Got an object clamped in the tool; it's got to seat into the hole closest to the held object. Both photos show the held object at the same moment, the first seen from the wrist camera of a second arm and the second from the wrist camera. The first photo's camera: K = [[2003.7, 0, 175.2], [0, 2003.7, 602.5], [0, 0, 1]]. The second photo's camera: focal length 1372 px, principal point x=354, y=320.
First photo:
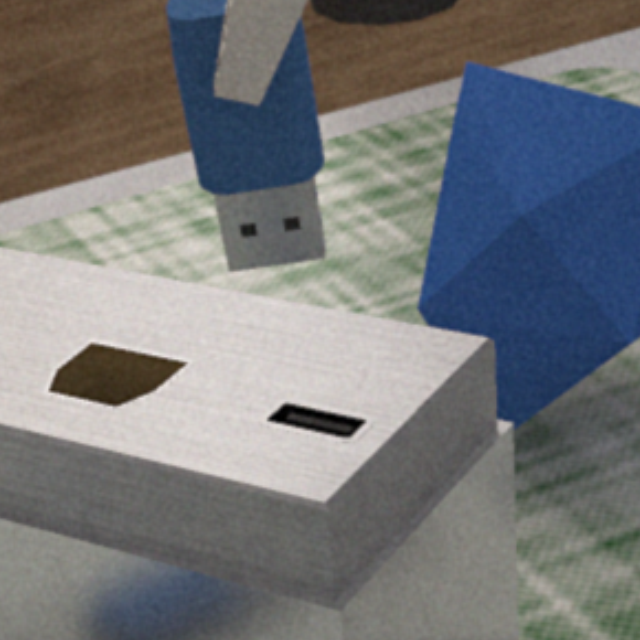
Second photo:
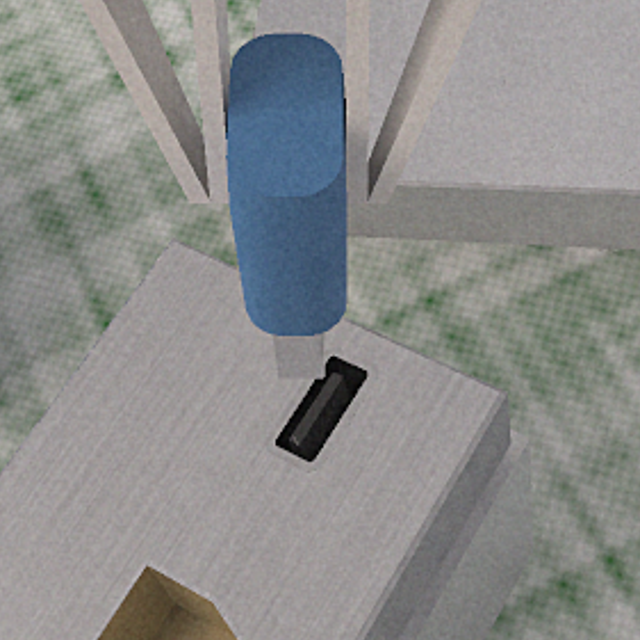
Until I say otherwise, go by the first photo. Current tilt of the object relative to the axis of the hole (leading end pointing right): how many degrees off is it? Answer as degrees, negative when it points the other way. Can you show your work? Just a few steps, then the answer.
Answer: Leading end at x=277, y=256
20 mm back along its center line: x=250, y=112
If it were straight, that would be at x=262, y=101
The difference has a component of 12.1 px left
At about 8.57 px/mm, that's 12.1 / 8.57 = 1.4 mm
Its rear end leans asin(1.4 / 20) = 4° that way, so its leading end points right
So: 4
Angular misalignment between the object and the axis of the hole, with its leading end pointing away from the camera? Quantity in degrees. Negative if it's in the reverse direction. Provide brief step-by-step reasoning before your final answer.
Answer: If it were straight, the object would be seen about 64° from end-on
It's seen about 58° from end-on
Its rear end leans 64 - 58 = 6° toward the camera, so its leading end points away from the camera
So: 6
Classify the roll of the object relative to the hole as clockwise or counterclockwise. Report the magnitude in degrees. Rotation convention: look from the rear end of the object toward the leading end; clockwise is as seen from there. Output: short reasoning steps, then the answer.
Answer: Across its leading end, its midline runs from x=229, y=263 to x=325, y=249
Matched to the hole, that would run from x=236, y=249 to x=319, y=264
So it's rolled about 31° counterclockwise
So: Counterclockwise, 31°
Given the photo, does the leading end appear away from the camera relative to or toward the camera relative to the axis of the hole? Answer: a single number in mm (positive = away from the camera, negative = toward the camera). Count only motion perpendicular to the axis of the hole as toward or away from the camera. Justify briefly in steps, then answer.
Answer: The first photo: leading end at x=277, y=256, hole at x=316, y=420
The second photo: leading end at x=301, y=321, hole at x=322, y=408
Let g be the gap along the axis, d the offset away from the first photo's camera, and s the offset to the right in the first photo
s ≈ -3.0 mm
In the first photo it looks 20.5 mm out along the axis: 0.86 g + 0.5 d = 20.5
In the second photo it looks 0.7 mm across the axis (right is positive): -0.97 d + 0.25 s = 0.7
Solving: g = 24.7 mm, d = -1.5 mm
So: -1.5
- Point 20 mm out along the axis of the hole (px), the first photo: x=303, y=282
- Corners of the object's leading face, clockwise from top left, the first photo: x=229, y=253, x=325, y=239, x=326, y=259, x=229, y=273
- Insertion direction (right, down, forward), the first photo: [0.12, 0.81, 0.57]
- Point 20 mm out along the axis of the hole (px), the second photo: x=293, y=319
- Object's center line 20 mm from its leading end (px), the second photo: x=293, y=214
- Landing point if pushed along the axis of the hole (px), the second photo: x=336, y=431
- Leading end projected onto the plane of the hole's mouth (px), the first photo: x=294, y=428
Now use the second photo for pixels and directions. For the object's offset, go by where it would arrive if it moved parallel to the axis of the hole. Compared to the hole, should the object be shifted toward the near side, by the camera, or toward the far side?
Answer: Toward the far side, 3.3 mm.
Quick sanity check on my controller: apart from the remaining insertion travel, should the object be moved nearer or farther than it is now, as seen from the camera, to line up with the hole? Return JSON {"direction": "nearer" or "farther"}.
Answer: {"direction": "farther"}
